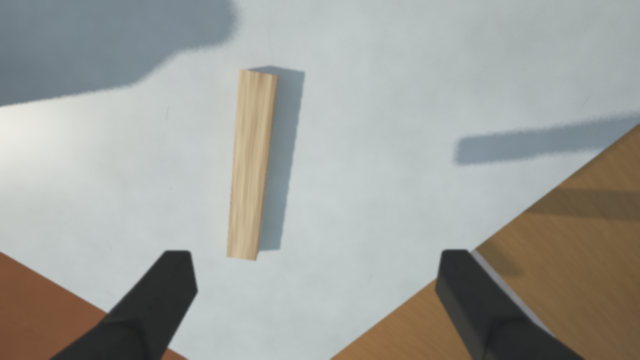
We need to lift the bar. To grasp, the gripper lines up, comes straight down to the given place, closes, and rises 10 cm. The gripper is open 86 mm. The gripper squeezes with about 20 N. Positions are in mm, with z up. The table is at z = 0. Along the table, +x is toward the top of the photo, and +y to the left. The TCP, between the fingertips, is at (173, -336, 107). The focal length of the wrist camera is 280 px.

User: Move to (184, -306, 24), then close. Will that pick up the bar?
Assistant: No.
